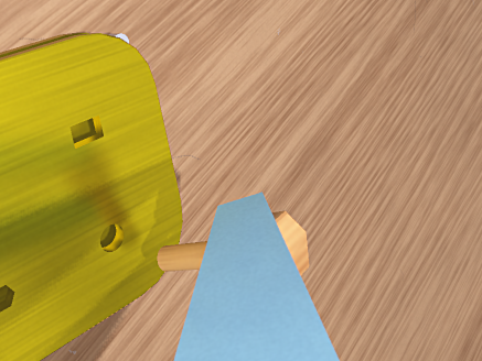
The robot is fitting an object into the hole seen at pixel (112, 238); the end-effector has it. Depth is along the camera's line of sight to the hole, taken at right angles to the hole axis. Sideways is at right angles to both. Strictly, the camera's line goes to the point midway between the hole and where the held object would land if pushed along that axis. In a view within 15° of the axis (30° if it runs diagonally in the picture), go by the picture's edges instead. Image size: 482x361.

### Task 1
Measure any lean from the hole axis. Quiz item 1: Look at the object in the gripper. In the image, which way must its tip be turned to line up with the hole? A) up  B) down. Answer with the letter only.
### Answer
A
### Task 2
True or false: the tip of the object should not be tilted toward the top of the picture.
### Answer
False
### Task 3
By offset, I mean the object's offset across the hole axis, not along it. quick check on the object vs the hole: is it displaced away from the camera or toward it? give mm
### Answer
away from the camera, 11 mm
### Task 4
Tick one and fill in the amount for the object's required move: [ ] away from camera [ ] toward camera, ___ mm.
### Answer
Toward camera, 11 mm
